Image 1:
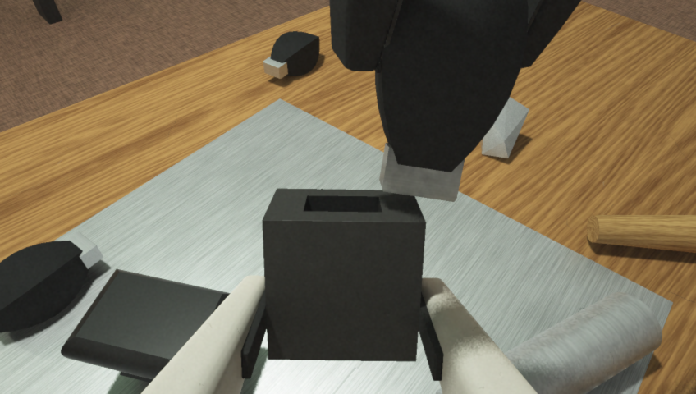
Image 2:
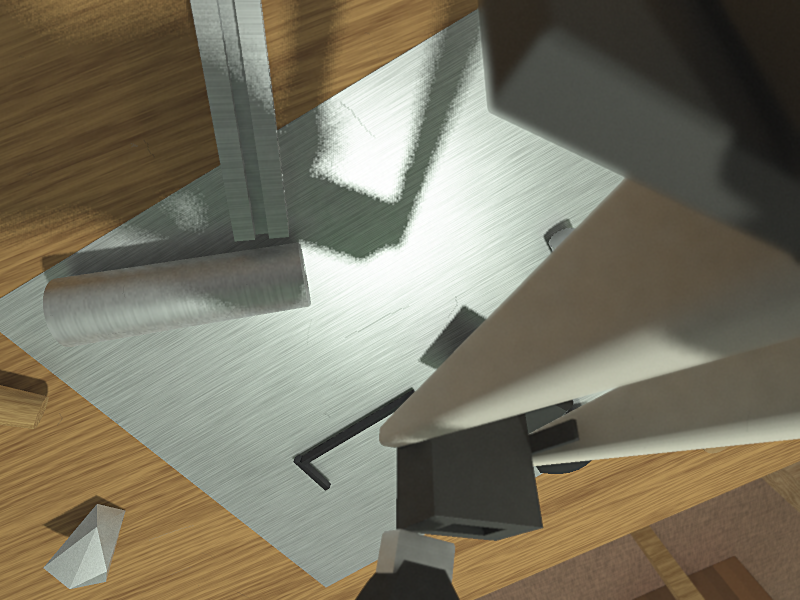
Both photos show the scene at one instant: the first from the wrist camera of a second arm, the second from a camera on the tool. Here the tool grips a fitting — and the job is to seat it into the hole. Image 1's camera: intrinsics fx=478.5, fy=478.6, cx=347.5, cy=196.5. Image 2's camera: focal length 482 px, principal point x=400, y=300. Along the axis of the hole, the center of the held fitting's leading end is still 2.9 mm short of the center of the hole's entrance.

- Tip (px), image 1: x=415, y=192
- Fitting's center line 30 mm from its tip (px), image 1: x=442, y=44
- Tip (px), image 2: x=418, y=537
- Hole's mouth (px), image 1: x=342, y=203
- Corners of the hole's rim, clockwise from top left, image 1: x=307, y=195, x=378, y=196, x=382, y=212, x=303, y=211
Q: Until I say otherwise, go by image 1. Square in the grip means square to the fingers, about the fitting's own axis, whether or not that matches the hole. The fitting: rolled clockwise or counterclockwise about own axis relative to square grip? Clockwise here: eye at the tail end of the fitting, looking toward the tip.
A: Clockwise
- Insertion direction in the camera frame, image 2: [0.00, -0.81, 0.58]
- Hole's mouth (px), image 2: x=469, y=529
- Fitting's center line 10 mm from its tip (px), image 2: x=412, y=584
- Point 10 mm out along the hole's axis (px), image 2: x=473, y=574
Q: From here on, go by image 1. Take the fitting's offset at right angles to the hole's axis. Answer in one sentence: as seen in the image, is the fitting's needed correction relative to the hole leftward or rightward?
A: Its needed correction is leftward.
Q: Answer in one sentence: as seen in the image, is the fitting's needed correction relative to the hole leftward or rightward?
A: Its needed correction is leftward.
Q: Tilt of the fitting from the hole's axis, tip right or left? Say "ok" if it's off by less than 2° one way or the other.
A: Left
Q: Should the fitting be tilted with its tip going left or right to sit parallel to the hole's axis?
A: Right
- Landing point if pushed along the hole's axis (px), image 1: x=414, y=205
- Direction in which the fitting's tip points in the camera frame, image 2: [0.17, -0.82, 0.55]
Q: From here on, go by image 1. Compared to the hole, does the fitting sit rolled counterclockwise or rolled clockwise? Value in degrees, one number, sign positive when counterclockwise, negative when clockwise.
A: -1
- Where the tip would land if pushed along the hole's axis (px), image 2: x=418, y=524
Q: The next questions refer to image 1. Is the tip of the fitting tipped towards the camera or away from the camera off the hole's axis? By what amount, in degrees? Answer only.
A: Towards, 7°
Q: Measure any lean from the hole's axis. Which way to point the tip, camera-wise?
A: Away from the camera.
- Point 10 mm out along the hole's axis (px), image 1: x=343, y=157
